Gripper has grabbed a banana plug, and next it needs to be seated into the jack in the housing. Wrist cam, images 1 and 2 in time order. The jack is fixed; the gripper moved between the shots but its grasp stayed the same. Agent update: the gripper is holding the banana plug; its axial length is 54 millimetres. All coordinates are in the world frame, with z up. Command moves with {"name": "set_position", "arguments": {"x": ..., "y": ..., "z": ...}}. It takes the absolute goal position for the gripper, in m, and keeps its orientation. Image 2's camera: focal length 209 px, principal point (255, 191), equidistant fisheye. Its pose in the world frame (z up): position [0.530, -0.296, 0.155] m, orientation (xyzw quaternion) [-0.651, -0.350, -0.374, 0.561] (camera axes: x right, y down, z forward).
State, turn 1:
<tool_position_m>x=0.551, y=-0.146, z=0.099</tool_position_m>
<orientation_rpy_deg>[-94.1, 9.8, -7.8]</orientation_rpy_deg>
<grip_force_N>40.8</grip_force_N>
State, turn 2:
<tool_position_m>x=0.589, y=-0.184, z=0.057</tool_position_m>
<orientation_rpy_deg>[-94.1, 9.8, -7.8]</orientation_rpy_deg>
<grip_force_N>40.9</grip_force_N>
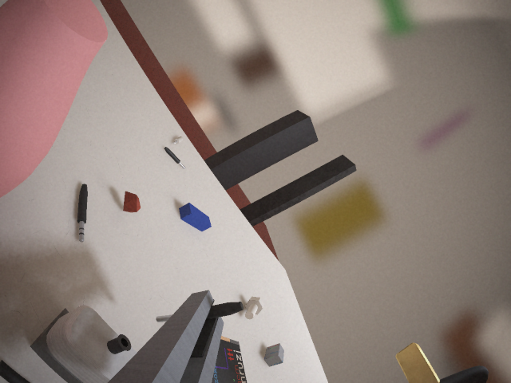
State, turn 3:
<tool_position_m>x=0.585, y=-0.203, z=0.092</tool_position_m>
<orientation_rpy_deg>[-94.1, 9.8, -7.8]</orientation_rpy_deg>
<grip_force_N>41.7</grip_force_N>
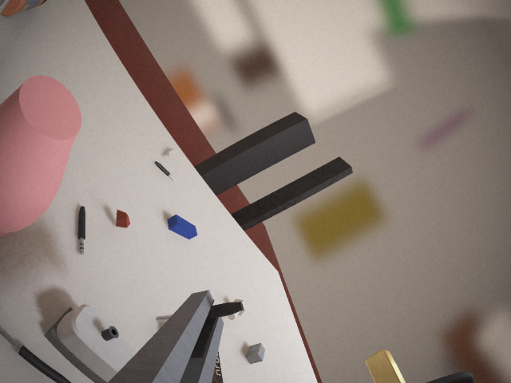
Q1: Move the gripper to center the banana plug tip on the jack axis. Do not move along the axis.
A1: {"name": "set_position", "arguments": {"x": 0.578, "y": -0.209, "z": 0.094}}
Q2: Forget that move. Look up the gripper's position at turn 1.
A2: x=0.551, y=-0.146, z=0.099
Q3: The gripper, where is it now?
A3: x=0.585, y=-0.203, z=0.092
